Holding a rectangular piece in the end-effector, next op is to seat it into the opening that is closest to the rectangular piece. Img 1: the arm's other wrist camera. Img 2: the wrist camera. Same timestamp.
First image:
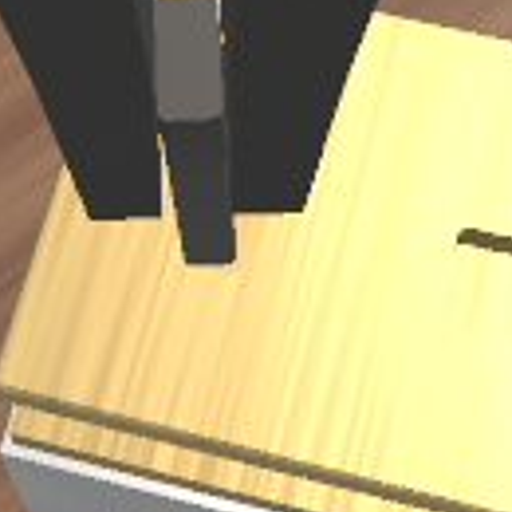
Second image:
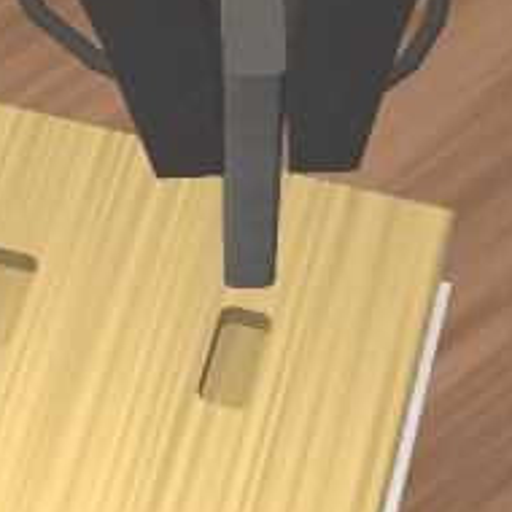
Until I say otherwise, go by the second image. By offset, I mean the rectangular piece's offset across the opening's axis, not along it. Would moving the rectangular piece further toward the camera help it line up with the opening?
Yes
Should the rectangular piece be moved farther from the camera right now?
No
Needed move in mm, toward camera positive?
5 mm
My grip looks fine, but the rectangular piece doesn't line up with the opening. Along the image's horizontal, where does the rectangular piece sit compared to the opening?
To the right of it.
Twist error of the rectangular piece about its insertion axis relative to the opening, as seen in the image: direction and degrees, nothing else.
counterclockwise 17°
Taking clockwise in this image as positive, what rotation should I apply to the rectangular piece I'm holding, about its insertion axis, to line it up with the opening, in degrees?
+17°
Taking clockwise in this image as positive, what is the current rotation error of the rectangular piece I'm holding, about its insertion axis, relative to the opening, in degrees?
-17°
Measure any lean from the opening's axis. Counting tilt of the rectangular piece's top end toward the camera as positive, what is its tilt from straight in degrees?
-3°
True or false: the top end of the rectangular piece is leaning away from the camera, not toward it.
True
